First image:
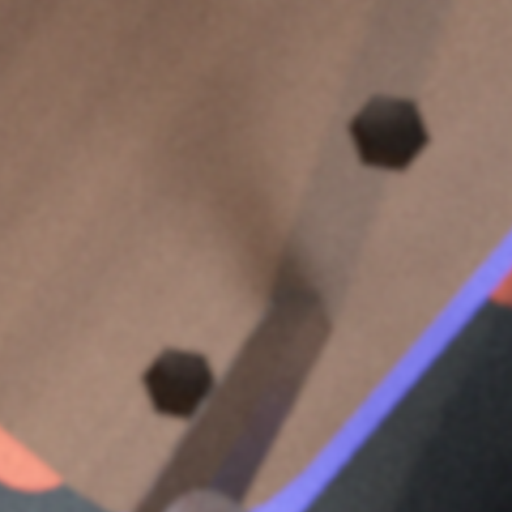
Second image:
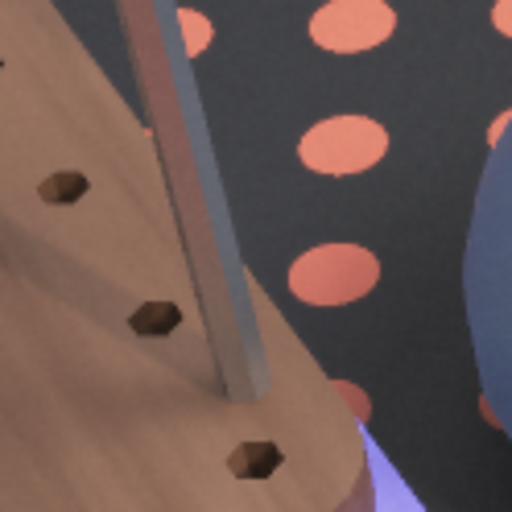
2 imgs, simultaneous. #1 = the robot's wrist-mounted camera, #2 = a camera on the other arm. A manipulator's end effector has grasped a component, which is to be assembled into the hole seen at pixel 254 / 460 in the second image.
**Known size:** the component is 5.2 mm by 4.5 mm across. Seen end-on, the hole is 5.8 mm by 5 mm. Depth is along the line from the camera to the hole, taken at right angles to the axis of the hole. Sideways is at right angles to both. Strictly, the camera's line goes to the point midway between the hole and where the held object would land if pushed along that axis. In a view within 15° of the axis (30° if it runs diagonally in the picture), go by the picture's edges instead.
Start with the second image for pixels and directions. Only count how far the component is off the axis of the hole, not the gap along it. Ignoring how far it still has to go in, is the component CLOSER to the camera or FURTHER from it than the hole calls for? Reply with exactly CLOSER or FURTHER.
FURTHER
